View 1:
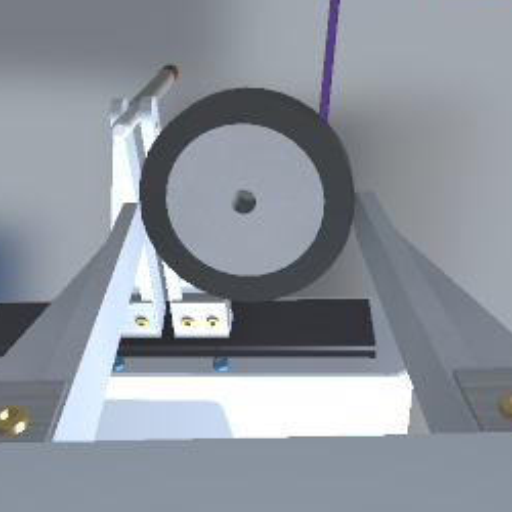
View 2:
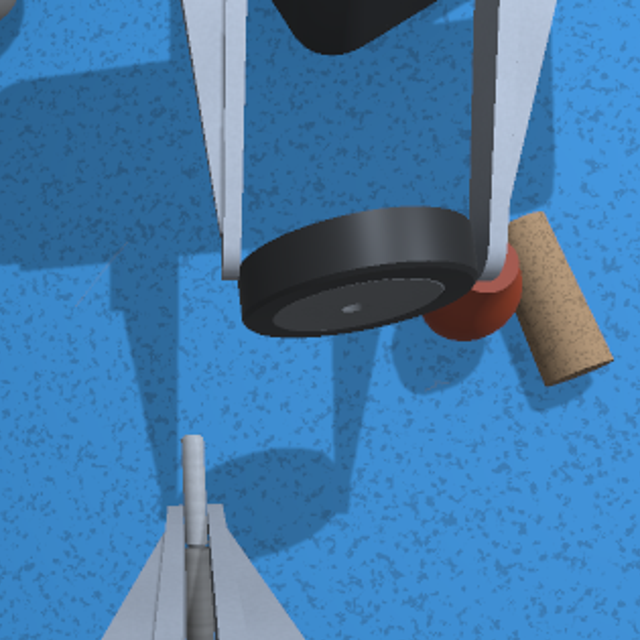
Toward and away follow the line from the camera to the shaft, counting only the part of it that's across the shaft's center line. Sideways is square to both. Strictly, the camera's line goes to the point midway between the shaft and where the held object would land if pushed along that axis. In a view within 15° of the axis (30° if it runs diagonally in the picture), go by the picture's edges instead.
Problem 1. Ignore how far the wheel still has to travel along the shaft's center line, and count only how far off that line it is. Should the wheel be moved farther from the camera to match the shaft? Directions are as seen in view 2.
Yes

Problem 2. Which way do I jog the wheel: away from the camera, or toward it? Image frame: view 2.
away

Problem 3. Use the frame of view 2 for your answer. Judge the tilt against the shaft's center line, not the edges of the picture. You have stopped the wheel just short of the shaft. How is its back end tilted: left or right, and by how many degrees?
Left, 5°

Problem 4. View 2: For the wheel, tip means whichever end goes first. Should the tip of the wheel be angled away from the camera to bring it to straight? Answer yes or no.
yes

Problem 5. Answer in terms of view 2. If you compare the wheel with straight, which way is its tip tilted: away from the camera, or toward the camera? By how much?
Toward the camera, 2 degrees

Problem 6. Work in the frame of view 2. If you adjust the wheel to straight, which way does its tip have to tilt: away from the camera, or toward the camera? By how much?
Away from the camera, 2 degrees

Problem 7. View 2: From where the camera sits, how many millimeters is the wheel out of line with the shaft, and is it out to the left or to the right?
32.9 mm, to the right

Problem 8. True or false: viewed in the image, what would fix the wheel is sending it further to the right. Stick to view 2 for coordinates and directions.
False
